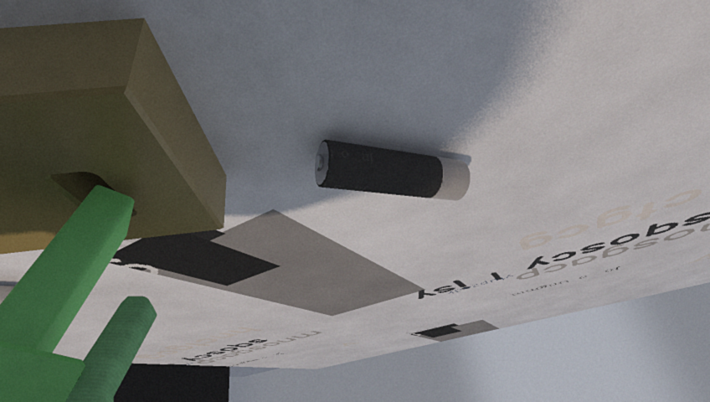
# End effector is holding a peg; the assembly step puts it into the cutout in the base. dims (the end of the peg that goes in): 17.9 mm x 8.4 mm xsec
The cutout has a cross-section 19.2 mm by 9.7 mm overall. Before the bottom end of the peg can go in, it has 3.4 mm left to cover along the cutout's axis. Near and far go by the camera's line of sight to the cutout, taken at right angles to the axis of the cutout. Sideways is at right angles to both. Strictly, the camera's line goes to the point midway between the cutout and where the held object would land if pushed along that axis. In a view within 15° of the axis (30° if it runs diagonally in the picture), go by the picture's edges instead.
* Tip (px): (111, 212)
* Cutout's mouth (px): (95, 197)
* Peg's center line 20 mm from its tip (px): (60, 286)
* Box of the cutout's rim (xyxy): [44, 172, 136, 218]
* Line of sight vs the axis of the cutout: 61 degrees
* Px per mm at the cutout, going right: 5.1
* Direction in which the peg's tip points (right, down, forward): [0.07, -0.72, 0.69]
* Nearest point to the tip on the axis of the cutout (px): (92, 210)
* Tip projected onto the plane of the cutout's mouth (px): (114, 200)
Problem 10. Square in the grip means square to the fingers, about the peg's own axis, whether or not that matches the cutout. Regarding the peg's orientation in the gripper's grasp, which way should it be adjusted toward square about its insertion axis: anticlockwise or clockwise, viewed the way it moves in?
Anticlockwise
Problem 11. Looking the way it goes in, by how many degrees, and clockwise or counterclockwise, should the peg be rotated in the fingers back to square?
It should be rotated 31° counterclockwise back to square.
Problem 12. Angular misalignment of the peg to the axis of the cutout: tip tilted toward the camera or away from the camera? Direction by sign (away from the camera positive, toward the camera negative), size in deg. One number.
5
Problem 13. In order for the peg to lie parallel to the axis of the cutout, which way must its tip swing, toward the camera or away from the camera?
Toward
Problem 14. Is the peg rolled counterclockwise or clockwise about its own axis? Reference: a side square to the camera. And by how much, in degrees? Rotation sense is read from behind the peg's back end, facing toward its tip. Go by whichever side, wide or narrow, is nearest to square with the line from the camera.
Counterclockwise, 12 degrees
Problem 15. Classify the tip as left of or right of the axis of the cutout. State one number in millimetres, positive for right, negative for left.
3.9
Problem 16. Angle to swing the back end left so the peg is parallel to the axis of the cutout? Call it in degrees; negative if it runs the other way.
-17
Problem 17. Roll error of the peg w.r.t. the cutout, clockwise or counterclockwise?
Clockwise
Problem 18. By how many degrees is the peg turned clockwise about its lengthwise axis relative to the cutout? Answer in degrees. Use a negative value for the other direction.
31
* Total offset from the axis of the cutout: 3.9 mm
